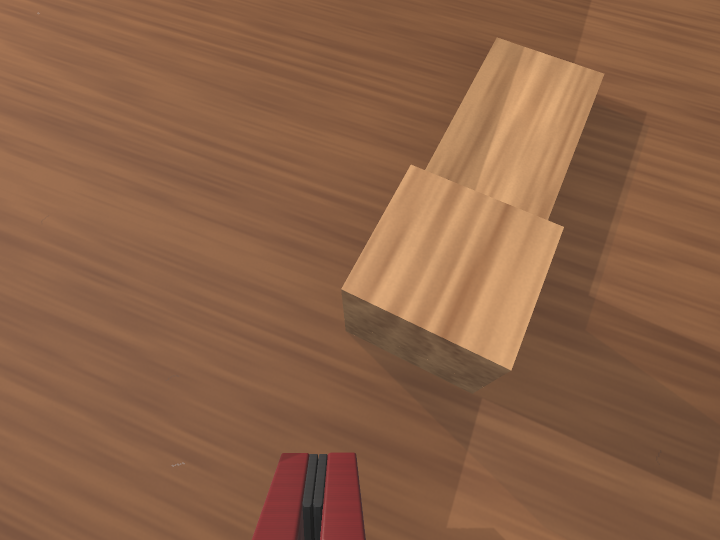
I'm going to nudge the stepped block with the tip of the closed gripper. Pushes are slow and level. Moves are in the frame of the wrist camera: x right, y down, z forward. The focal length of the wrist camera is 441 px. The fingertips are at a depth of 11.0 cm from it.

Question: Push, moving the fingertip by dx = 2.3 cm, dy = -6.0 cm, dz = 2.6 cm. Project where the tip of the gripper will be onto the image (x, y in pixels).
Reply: [400, 249]

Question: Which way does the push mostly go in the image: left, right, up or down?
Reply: up

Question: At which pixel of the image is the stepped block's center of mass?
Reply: [473, 218]

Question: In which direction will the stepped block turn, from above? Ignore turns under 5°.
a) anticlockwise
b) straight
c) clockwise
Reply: c

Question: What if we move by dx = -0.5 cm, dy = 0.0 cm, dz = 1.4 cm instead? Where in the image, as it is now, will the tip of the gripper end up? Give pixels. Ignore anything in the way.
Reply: [306, 460]

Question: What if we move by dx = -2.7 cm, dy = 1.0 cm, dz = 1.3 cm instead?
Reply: [226, 499]

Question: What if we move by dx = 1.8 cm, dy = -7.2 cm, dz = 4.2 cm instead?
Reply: [382, 218]

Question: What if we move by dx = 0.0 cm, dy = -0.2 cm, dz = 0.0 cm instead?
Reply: [318, 478]
